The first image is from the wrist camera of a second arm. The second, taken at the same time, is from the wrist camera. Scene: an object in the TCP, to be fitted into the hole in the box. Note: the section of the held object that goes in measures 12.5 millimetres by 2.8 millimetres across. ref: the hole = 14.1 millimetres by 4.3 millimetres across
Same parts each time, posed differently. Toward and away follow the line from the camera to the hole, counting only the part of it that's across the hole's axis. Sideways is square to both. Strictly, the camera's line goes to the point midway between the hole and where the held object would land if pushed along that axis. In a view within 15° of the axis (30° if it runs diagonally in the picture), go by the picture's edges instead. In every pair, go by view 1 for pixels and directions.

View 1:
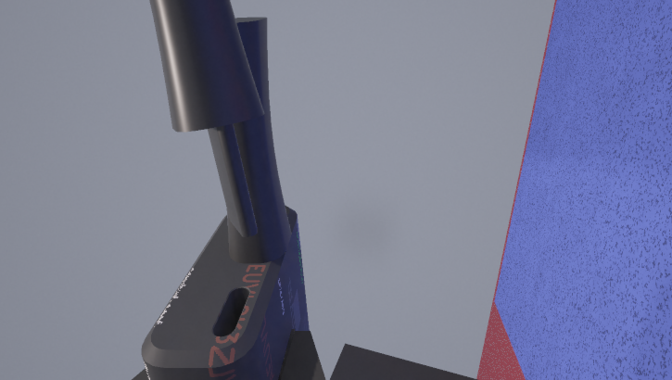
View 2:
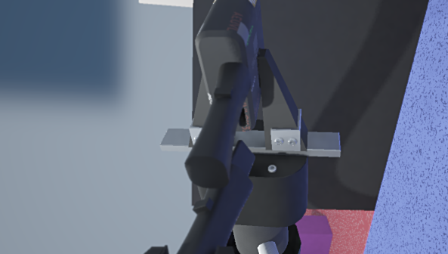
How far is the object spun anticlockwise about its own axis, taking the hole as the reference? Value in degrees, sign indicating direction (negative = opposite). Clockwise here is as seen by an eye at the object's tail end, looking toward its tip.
32
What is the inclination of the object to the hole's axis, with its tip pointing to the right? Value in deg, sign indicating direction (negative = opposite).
4
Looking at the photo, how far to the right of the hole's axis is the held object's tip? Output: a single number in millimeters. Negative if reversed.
4.7
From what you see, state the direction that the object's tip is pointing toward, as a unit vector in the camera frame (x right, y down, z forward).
[0.16, 0.96, 0.24]
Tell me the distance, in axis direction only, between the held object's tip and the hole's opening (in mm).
20.4 mm

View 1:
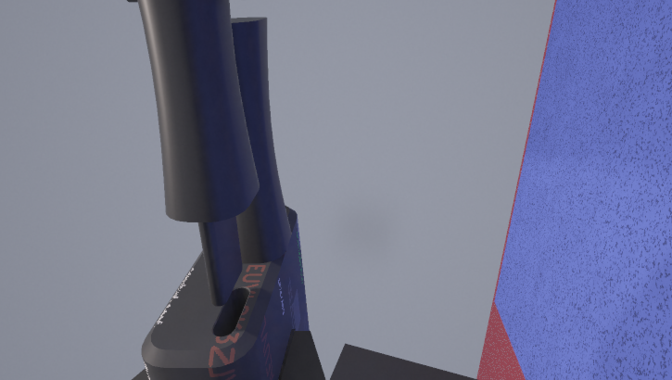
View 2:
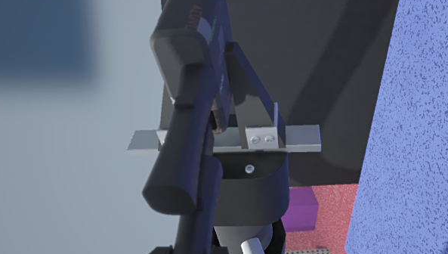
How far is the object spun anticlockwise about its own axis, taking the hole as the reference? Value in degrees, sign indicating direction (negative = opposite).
-1
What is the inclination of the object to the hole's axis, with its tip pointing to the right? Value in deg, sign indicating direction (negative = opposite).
-2
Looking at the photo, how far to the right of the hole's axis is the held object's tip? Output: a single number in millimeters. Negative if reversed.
0.1
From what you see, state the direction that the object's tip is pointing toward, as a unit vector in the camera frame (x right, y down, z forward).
[0.01, 0.93, 0.38]
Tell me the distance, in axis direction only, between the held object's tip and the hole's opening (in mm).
6.1 mm

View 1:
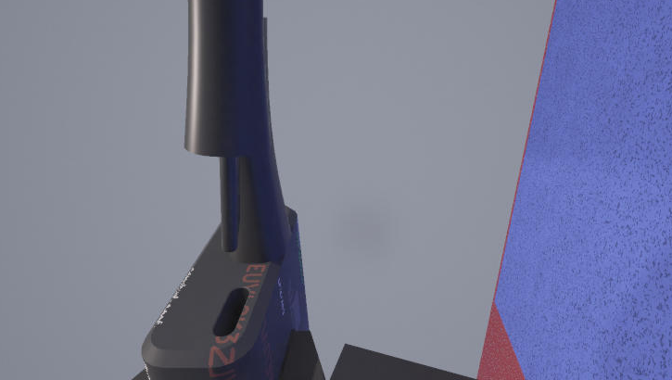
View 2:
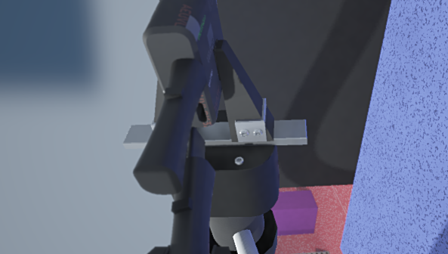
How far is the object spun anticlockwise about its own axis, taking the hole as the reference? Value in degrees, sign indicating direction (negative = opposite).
14
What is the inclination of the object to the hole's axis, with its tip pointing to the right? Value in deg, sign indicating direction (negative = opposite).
-7
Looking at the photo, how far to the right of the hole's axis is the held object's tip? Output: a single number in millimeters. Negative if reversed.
2.4
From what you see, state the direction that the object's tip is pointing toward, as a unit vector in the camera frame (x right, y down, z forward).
[-0.08, 0.93, 0.35]
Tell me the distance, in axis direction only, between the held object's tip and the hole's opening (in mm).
16.3 mm
